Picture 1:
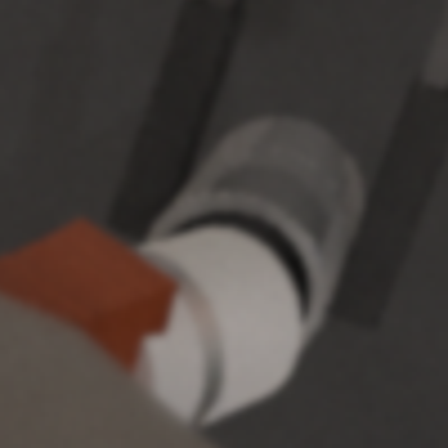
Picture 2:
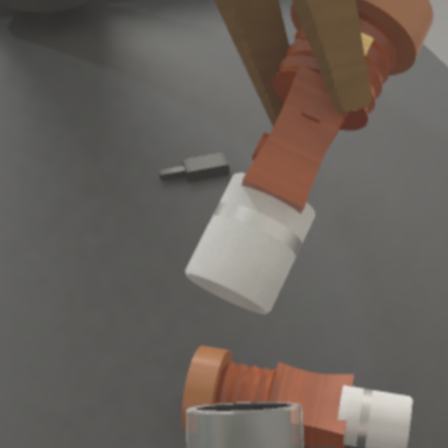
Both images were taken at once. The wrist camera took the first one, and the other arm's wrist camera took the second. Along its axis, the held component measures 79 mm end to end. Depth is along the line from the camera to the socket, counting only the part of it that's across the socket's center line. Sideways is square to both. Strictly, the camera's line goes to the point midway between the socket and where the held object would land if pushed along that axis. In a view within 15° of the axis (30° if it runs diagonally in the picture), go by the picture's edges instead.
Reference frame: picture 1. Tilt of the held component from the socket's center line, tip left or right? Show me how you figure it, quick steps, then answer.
Tip at [233, 312]
10 mm back along its center line: [175, 334]
If it were straight, that would be at [214, 348]
The difference has a component of 41.1 px left
At about 9.2 px/mm, that's 41.1 / 9.2 = 4.5 mm
Its rear end leans asin(4.5 / 10) = 27° that way, so its tip points right
Final answer: right
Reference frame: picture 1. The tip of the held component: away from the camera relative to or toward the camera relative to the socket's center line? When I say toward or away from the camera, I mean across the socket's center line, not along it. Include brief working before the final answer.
Picture 1: tip at [233, 312], socket at [231, 286]
Picture 2: tip at [226, 294], socket at [243, 406]
Let g be the gap along the axis, d the offset away from picture 1's camera, and s the offset to the right in picture 1
s ≈ 1.8 mm
In picture 1 it looks 2.5 mm out along the axis: 0.42 g + 0.91 d - 0.01 s = 2.5
In picture 2 it looks 23.9 mm out along the axis: 1.0 g + 0.08 d + 0.01 s = 23.9
Solving: g = 24.6 mm, d = -8.6 mm
Final answer: toward
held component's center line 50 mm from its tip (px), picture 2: [320, 100]
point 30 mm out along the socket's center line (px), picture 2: [239, 272]
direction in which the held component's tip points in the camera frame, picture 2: [-0.43, 0.88, -0.21]
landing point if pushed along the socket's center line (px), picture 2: [229, 410]
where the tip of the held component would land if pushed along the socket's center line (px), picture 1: [272, 240]
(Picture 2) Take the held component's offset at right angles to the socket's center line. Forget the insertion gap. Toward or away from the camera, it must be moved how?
Away from the camera
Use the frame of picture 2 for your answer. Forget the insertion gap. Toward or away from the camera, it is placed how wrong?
Too much toward the camera
